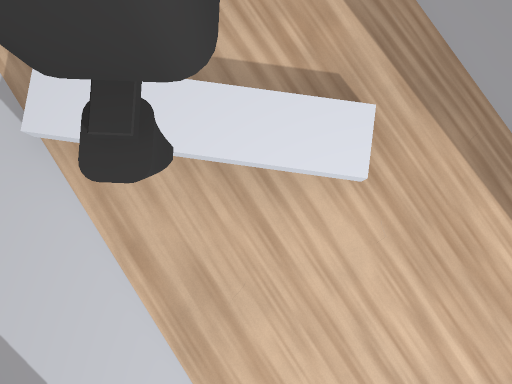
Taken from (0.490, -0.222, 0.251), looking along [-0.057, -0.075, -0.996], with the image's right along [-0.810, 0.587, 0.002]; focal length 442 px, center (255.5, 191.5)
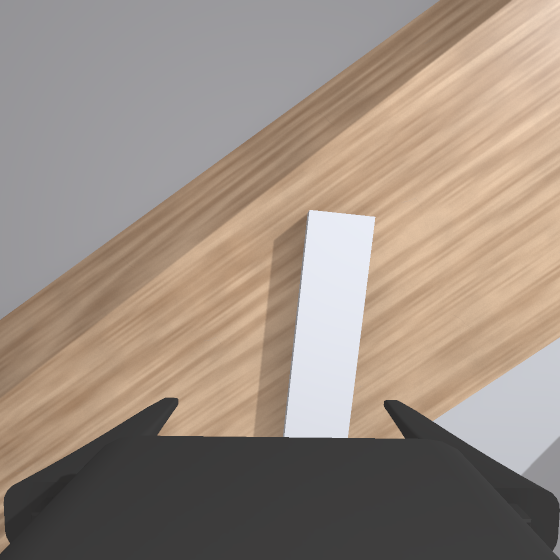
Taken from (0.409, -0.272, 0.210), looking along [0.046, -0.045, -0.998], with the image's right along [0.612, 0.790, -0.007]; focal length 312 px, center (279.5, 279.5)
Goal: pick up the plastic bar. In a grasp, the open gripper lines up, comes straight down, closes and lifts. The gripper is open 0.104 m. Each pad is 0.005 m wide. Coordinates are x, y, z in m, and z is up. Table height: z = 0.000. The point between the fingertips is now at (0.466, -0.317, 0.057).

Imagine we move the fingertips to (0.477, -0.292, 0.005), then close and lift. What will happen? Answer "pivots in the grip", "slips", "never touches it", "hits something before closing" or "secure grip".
secure grip

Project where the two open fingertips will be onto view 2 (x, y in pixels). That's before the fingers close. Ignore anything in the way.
(243, 357) and (398, 359)

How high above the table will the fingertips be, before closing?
0.005 m

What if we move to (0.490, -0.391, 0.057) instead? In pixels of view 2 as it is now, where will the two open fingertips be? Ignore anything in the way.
(96, 522) and (295, 524)
